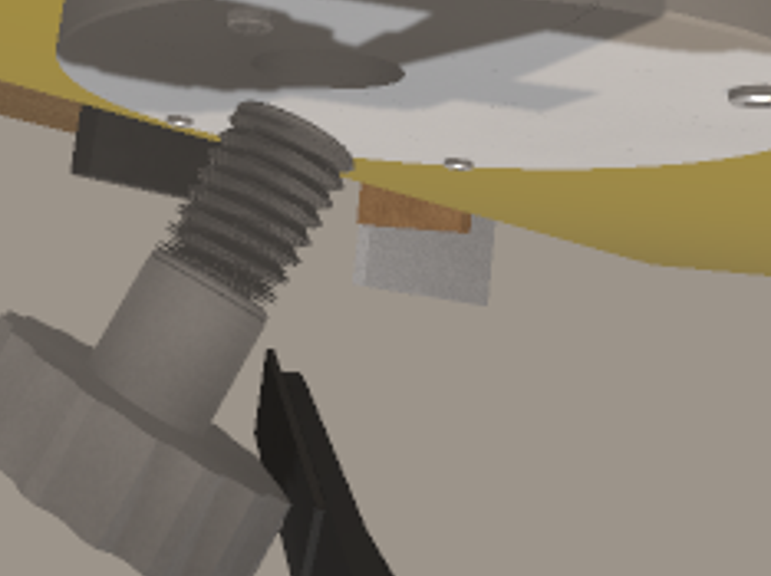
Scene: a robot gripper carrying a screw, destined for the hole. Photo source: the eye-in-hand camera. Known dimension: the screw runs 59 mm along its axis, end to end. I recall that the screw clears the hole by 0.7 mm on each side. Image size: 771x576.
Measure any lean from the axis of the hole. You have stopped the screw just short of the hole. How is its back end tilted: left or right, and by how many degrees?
Left, 21°

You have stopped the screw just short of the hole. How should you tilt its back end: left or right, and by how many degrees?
Right, 21°

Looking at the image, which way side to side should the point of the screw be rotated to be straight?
Left

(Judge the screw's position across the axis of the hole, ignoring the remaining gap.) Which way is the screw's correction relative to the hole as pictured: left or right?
Right

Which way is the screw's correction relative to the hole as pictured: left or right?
Right

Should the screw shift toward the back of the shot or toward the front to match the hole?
Toward the front
